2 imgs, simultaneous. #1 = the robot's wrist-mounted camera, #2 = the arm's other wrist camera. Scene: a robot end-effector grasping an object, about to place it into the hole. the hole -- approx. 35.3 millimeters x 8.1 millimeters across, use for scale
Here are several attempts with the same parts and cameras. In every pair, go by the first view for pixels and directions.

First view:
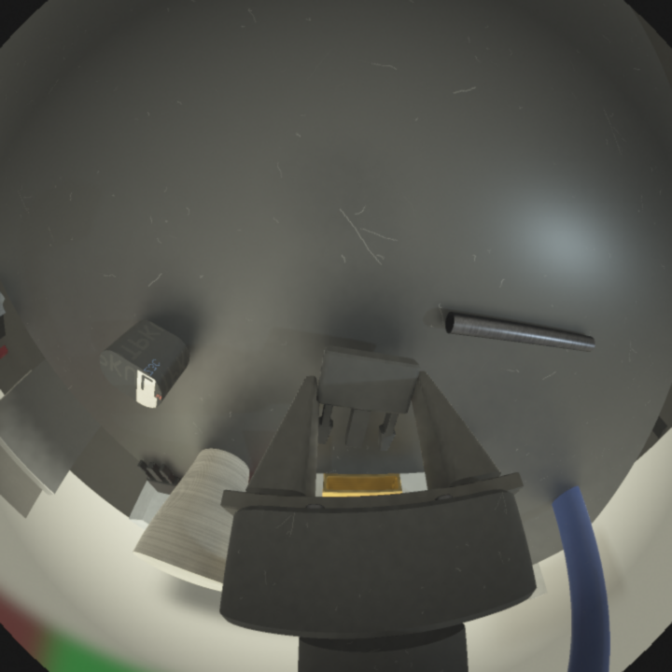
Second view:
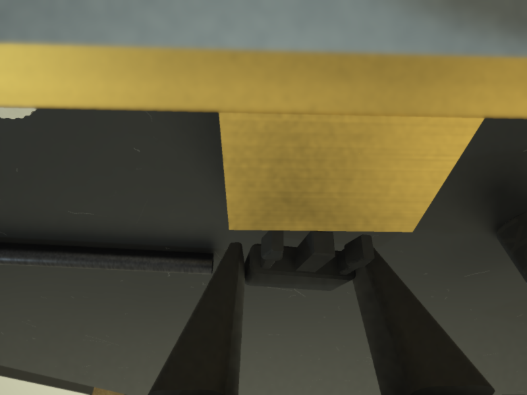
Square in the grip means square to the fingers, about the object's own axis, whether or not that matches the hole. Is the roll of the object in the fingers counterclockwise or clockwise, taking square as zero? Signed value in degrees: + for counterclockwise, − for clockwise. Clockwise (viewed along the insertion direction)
3
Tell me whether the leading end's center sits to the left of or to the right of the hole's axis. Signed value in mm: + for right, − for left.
-7.6
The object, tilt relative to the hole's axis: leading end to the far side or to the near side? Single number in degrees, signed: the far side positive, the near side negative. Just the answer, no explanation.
-17
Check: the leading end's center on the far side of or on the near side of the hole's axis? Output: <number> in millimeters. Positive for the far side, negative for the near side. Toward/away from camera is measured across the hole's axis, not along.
6.7
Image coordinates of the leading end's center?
x=352, y=442
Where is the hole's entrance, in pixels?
x=362, y=483

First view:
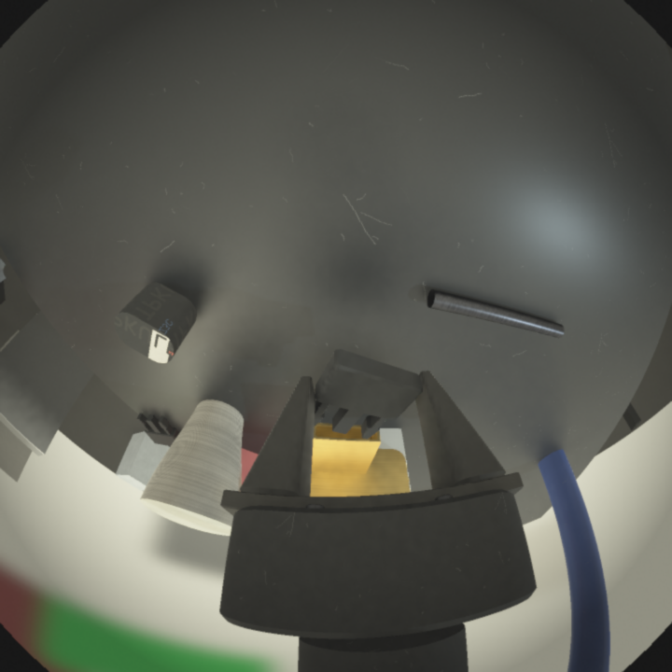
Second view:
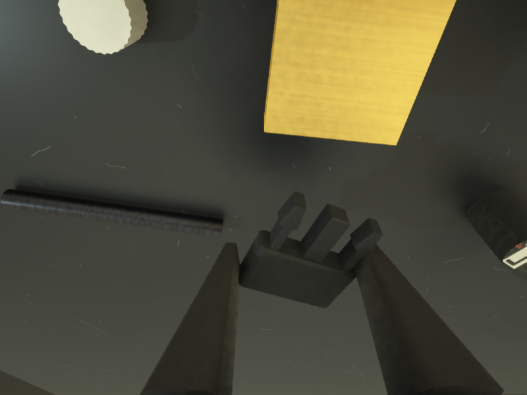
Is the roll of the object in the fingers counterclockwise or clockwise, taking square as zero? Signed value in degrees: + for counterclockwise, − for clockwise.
0
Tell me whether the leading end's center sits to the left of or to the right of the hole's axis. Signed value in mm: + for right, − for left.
-4.9
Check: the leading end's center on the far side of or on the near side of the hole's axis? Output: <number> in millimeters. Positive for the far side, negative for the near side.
-12.4
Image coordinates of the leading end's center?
x=338, y=426
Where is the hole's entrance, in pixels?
x=346, y=432
